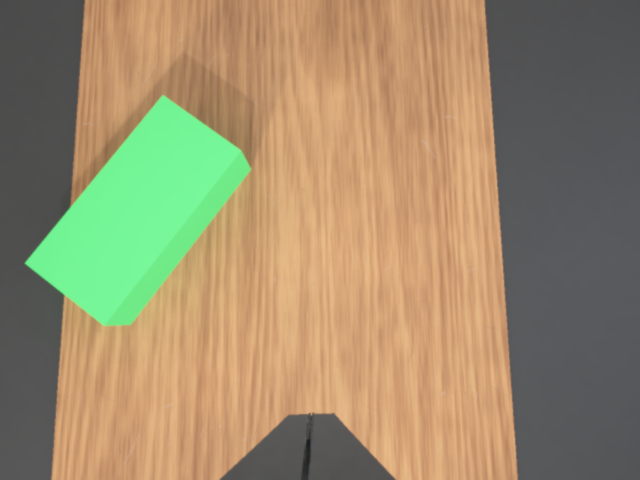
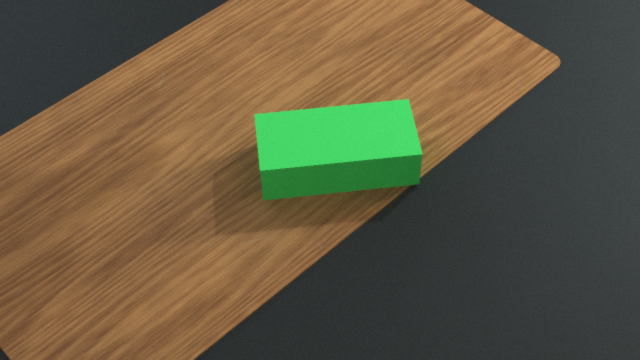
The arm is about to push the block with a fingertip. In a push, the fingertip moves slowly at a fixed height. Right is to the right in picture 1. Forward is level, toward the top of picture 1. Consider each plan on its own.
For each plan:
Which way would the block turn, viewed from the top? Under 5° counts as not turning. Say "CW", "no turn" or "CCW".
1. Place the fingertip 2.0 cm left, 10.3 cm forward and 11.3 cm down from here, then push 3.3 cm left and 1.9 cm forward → CCW
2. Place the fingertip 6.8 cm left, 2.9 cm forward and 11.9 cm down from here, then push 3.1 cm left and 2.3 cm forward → CW
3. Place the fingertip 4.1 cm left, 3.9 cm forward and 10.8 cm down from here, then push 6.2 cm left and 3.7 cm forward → CW
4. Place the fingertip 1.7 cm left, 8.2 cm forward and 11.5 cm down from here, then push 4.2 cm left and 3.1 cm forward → CCW
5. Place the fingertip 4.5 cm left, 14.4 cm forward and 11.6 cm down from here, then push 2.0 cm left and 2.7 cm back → no turn
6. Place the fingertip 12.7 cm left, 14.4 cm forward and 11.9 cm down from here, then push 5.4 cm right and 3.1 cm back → CW
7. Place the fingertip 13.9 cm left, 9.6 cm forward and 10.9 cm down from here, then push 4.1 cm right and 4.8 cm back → CCW
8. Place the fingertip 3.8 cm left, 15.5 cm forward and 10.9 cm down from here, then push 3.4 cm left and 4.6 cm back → no turn
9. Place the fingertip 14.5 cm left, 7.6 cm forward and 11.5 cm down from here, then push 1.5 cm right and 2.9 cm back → CCW
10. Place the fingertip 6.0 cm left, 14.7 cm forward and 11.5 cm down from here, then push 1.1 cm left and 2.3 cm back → no turn
